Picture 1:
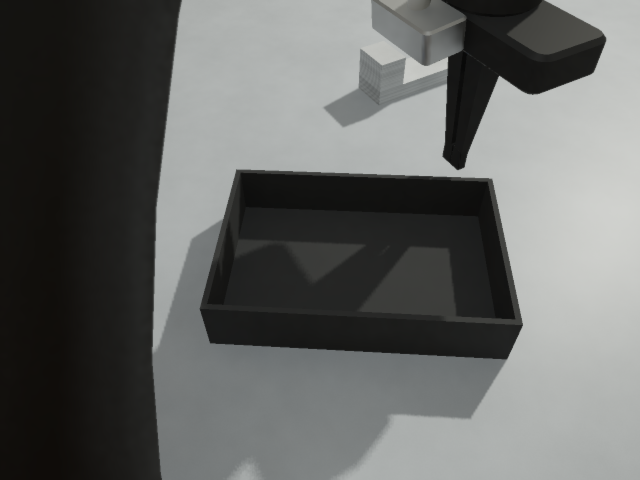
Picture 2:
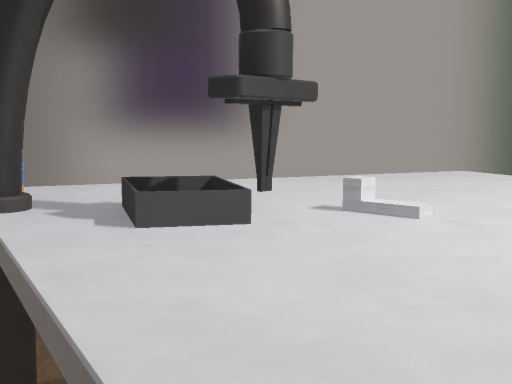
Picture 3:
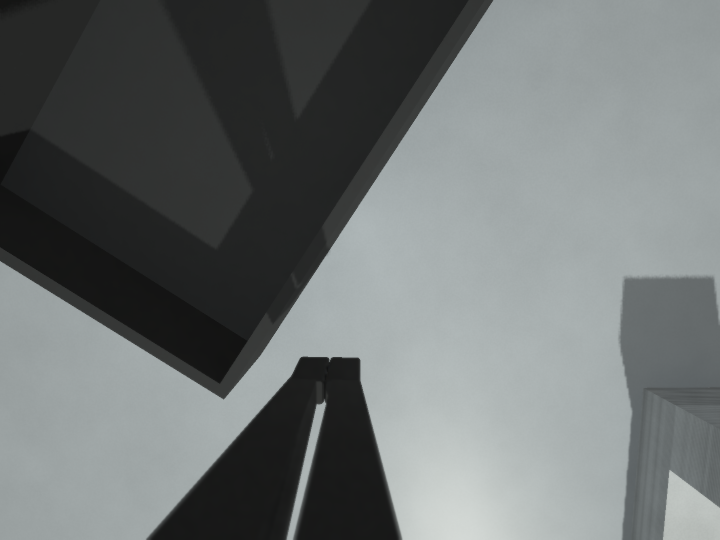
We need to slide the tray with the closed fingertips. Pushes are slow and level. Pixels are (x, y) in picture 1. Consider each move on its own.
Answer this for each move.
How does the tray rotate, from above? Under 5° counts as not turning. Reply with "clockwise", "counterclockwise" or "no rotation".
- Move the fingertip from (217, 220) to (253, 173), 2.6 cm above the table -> clockwise
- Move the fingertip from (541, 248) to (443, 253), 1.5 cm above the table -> no rotation
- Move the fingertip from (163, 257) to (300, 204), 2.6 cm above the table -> clockwise
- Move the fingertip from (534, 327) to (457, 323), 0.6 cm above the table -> clockwise
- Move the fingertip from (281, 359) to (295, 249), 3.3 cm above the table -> clockwise
